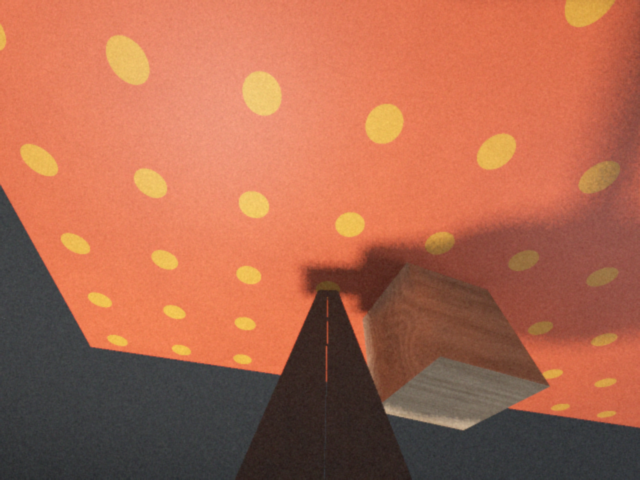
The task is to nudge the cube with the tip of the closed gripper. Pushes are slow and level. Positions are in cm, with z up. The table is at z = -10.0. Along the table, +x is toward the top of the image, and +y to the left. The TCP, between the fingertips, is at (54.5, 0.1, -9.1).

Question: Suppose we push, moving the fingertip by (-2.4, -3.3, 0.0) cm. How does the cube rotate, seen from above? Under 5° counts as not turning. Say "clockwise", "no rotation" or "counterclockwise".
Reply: counterclockwise
